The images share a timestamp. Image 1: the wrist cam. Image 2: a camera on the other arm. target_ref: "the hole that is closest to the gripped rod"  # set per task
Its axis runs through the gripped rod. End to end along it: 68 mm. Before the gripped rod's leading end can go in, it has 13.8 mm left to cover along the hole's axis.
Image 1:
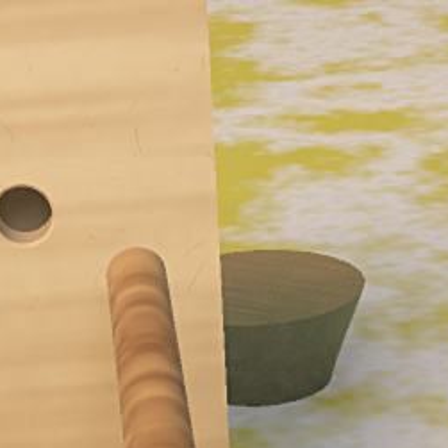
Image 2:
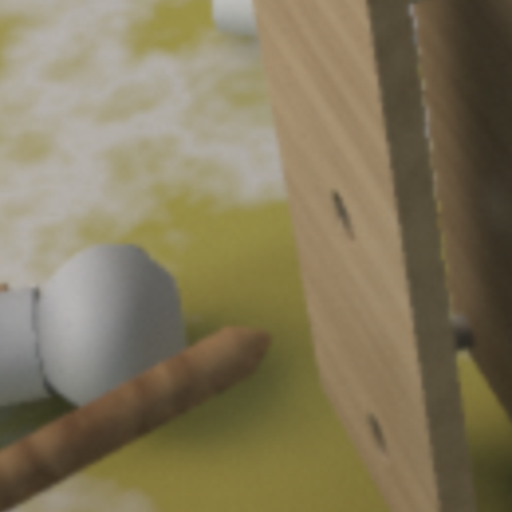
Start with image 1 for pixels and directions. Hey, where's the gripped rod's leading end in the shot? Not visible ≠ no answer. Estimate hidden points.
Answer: [134, 257]
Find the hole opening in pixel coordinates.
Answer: [22, 216]
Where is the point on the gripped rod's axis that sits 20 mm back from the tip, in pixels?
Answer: [147, 356]
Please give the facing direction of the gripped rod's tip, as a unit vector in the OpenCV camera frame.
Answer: [-0.03, -0.61, 0.80]
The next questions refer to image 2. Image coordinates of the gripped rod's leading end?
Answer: [268, 334]
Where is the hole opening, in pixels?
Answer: [342, 218]
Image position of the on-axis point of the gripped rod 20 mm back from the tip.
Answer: [106, 425]
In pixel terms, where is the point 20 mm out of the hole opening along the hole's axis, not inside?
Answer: [180, 278]
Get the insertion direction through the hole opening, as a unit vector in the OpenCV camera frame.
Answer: [0.89, -0.31, 0.33]
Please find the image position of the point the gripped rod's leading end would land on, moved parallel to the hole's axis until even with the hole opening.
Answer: [383, 290]
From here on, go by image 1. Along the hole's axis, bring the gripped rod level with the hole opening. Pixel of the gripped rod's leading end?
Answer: [132, 216]
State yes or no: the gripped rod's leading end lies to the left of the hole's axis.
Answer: No
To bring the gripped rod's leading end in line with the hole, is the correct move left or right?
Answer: Left
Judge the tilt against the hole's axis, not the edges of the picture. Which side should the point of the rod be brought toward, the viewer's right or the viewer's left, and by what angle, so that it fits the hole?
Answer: The viewer's right, 4°
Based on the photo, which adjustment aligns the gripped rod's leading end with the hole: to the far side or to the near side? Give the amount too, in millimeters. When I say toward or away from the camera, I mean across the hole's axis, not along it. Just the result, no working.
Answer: 0.8 mm to the far side
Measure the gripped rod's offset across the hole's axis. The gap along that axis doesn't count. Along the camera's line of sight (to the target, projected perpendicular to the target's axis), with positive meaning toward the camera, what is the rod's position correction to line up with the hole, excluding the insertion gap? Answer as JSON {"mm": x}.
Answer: {"mm": -0.8}
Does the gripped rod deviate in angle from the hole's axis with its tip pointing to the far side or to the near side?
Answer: Near side
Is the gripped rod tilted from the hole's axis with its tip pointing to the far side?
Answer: No
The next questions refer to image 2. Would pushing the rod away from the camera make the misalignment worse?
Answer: No
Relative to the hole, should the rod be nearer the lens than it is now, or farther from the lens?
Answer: Farther
